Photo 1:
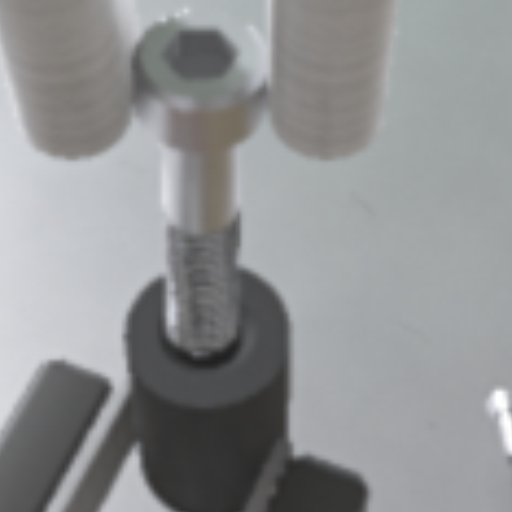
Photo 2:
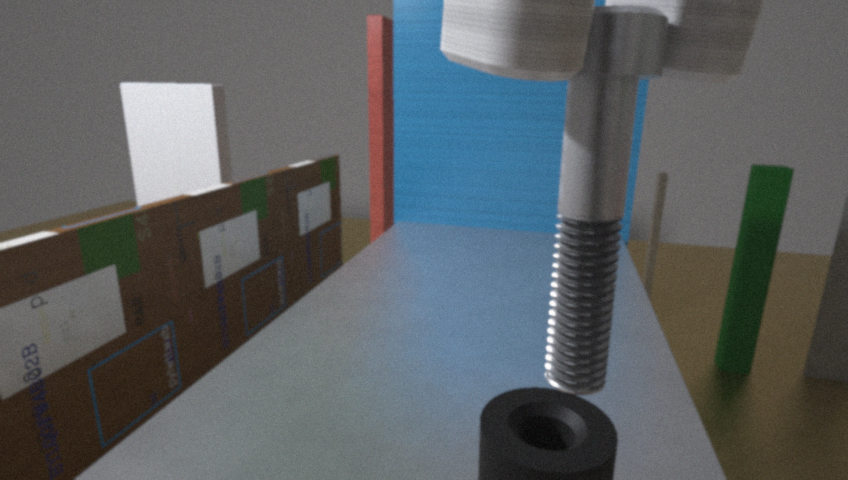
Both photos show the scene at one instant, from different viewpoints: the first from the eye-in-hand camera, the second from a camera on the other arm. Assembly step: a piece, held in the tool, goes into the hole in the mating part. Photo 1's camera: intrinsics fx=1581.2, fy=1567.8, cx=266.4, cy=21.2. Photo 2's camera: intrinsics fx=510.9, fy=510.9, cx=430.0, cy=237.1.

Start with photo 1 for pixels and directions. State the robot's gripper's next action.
Move the piece 3.9 mm away from the viewer. Then guide it straight in.
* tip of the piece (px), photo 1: (202, 324)
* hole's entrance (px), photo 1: (207, 331)
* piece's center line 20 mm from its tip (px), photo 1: (201, 179)
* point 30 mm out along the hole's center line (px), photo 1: (195, 124)
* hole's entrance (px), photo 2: (546, 424)
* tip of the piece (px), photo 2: (574, 380)
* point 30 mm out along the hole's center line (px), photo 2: (566, 152)
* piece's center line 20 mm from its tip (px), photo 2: (593, 181)
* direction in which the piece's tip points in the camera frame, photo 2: [-0.01, 0.97, 0.25]
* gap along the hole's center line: 7.8 mm
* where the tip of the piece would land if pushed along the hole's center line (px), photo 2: (568, 446)
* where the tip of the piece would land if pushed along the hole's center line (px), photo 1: (205, 371)
